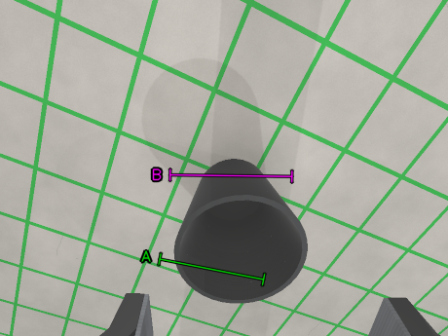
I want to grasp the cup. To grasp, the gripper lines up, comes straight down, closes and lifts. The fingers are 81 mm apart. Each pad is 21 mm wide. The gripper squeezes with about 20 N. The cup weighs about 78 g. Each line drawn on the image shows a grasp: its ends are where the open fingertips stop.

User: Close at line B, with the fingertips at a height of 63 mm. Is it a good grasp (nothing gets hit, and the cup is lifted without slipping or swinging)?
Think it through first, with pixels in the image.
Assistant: Open fingertips: (170, 174) and (291, 176)
Way in: clear.
The fingers overlap it by 32 mm from their tips.
They meet a corner or a slope.
That's too steep for friction to hold.
Answer: No.
